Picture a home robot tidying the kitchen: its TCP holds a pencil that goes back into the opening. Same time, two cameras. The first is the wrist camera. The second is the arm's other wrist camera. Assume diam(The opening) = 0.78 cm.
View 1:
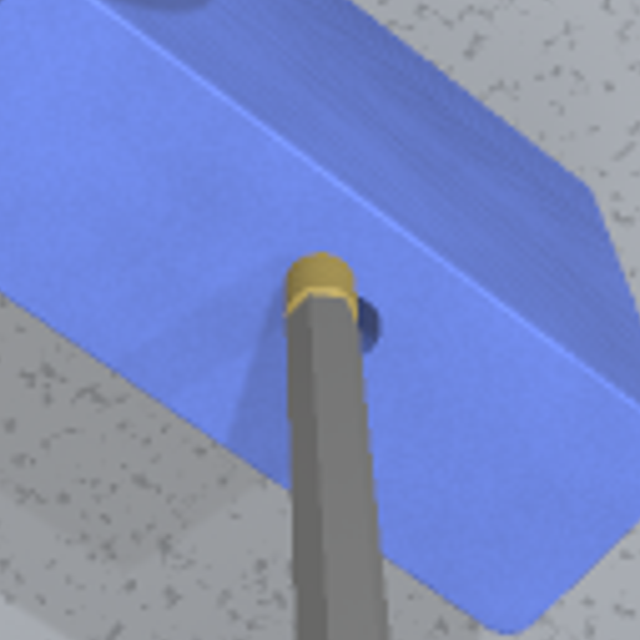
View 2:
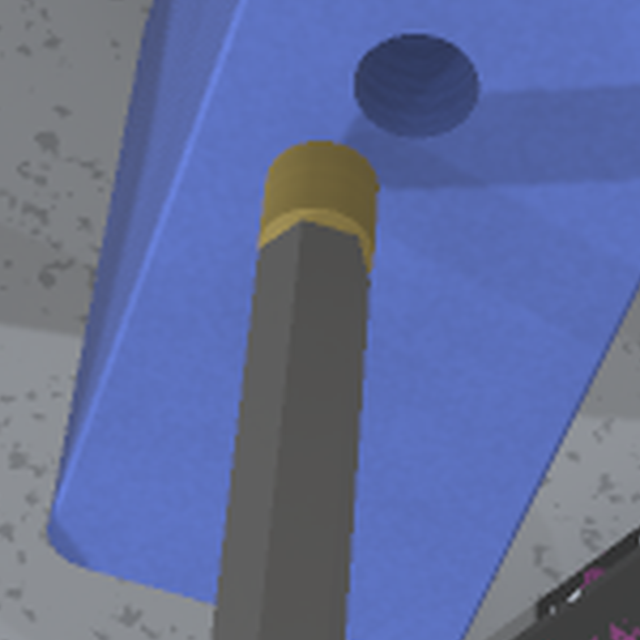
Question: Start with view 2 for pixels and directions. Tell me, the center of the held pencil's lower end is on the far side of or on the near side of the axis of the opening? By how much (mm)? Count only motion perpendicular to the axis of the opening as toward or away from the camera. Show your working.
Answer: View 2: leading end at (323, 177), opening at (416, 86)
View 1: leading end at (319, 280), opening at (343, 327)
Let g be the gap along the axis, d the offset away from view 2's camera, and s the offset to the right in view 2
s ≈ -5.3 mm
In view 2 it looks 5.9 mm out along the axis: 0.56 g + 0.83 d + 0.02 s = 5.9
In view 1 it looks -4.8 mm out along the axis: 0.48 g - 0.43 d + 0.76 s = -4.8
Solving: g = 3.0 mm, d = 5.2 mm
=> far side, 5.2 mm

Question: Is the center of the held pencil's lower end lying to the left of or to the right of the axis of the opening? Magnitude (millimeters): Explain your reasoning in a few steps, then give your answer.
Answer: Leading end at (323, 177), opening at (416, 86)
Gap along the axis ≈ 3.1 mm
Pushed straight in, it lands at (325, 148)
Its miss has a component of 85.5 px left
Scale that way ≈ 16.08 px/mm
Offset = 85.5 / 16.08 = 5.3 mm
=> left, 5.3 mm
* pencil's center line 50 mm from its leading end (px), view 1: (340, 591)
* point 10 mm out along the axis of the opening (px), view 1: (347, 378)
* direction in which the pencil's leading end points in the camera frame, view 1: [-0.04, -0.37, 0.93]
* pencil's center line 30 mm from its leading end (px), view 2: (291, 505)
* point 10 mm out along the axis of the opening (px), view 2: (411, 182)
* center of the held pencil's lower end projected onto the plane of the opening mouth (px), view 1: (318, 265)
